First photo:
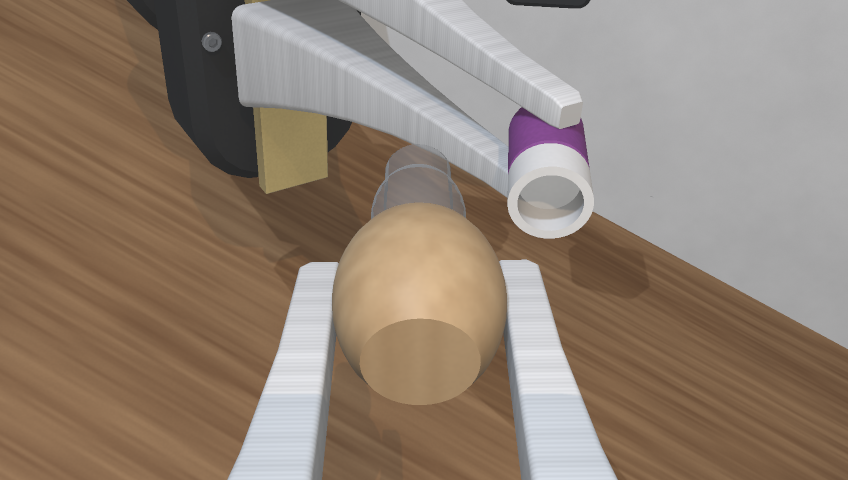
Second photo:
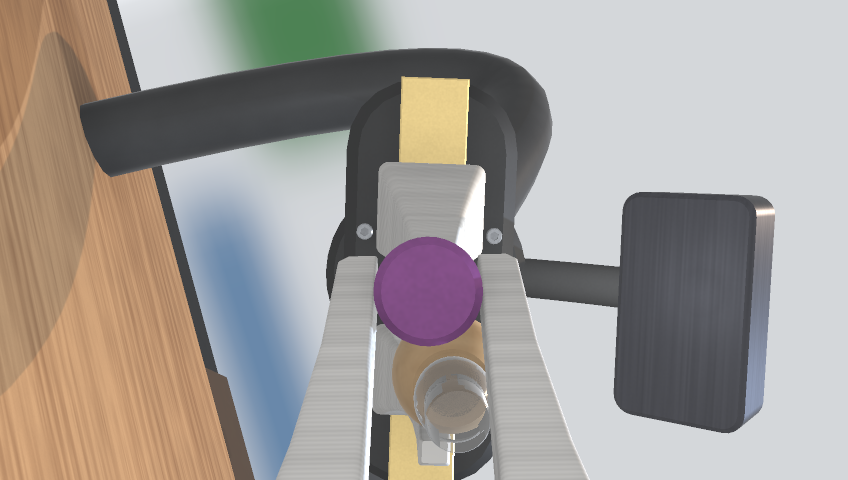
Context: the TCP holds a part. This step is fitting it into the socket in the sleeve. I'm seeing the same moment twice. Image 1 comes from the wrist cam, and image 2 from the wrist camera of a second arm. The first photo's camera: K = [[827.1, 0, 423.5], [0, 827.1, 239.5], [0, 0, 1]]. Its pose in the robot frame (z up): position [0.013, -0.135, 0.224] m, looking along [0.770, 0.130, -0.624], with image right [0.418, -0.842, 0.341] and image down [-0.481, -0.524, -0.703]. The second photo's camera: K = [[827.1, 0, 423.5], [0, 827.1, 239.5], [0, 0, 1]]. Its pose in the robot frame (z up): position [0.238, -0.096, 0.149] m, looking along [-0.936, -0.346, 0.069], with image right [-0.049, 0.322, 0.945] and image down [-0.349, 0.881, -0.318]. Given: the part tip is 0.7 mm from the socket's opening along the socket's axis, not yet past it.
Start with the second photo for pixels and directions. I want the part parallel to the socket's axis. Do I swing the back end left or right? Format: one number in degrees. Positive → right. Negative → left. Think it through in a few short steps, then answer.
Tip at (458, 421)
30 mm back along its center line: (449, 371)
If it were straight, that would be at (452, 388)
The difference has a component of 2.5 px left
At about 5.44 px/mm, that's 2.5 / 5.44 = 0.5 mm
Its back end leans asin(0.5 / 30) = 1° that way, so its tip points right
So: 1
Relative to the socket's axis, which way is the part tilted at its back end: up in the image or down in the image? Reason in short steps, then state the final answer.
Tip at (458, 421)
30 mm back along its center line: (449, 371)
If it were straight, that would be at (452, 388)
The difference has a component of 16.6 px up in the image
At about 5.45 px/mm, that's 16.6 / 5.45 = 3.0 mm
Its back end leans asin(3.0 / 30) = 6° that way, so its tip points down in the image
So: Up
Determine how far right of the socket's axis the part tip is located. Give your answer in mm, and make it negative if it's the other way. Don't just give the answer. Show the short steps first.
Tip at (458, 421), socket at (428, 283)
Gap along the axis ≈ 0.7 mm
Pushed straight in, it lands at (458, 422)
Its miss has a component of 30.2 px right
Scale that way ≈ 6.8 px/mm
Offset = 30.2 / 6.8 = 4.4 mm
So: 4.4
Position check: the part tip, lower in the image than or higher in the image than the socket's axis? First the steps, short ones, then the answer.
Tip at (458, 421), socket at (428, 283)
Gap along the axis ≈ 0.7 mm
Pushed straight in, it lands at (458, 422)
Its miss has a component of 139.1 px down in the image
Scale that way ≈ 6.81 px/mm
Offset = 139.1 / 6.81 = 20.4 mm
So: Lower
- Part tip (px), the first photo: (418, 171)
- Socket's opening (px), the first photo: (550, 203)
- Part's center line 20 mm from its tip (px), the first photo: (418, 251)
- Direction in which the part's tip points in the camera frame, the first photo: [-0.01, -0.60, 0.80]
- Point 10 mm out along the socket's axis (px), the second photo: (428, 281)
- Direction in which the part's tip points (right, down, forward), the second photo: [0.01, 0.09, -1.00]
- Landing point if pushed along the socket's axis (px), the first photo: (418, 168)
